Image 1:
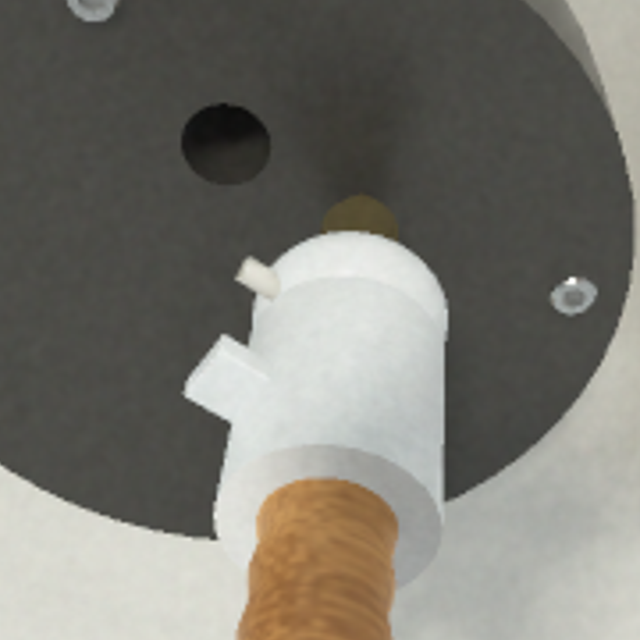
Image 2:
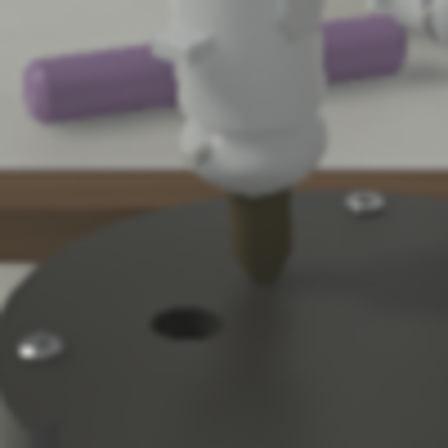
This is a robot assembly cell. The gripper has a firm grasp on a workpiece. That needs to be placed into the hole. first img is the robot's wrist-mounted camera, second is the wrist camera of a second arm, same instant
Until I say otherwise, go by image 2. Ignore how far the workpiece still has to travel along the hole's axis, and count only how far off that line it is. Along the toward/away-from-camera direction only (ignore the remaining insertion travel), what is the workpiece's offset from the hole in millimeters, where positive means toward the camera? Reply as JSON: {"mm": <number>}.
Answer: {"mm": -15.2}
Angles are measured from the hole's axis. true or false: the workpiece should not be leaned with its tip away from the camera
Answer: true
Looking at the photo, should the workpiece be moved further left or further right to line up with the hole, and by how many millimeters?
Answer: Further left, 11.6 mm
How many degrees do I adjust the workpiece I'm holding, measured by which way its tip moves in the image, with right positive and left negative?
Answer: -4.1°
